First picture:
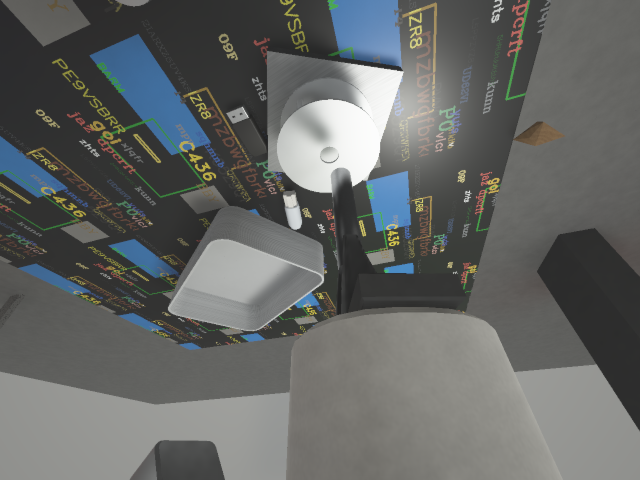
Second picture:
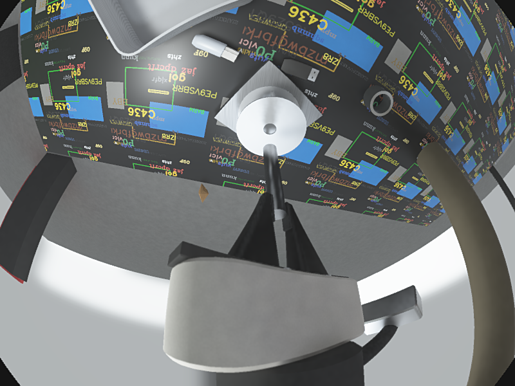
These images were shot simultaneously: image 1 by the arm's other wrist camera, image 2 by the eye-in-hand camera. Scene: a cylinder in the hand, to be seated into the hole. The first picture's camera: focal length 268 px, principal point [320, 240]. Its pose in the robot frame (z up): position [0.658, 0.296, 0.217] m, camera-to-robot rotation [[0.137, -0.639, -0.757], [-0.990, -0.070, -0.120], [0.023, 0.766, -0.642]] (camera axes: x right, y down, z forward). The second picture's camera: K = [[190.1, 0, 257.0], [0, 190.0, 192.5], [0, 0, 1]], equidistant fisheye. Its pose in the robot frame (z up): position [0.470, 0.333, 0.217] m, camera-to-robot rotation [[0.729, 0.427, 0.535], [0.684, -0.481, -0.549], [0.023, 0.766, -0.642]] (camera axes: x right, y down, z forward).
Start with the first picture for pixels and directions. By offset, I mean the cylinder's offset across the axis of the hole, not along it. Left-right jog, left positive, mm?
6.2 mm

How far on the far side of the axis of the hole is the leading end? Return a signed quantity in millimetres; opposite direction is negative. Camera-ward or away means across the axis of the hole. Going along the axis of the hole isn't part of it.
-1.2

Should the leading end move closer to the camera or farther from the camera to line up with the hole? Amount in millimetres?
Farther, 1.2 mm
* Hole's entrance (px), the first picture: [329, 155]
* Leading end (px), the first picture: [340, 175]
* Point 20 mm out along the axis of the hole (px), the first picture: [330, 172]
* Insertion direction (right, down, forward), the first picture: [-0.02, -0.77, 0.64]
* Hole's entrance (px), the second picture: [269, 129]
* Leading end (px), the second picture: [269, 149]
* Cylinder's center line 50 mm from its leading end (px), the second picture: [274, 189]
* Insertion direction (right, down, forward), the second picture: [-0.02, -0.77, 0.64]
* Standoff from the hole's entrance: 27.0 mm
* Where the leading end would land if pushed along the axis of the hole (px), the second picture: [267, 134]
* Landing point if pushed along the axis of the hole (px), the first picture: [337, 152]
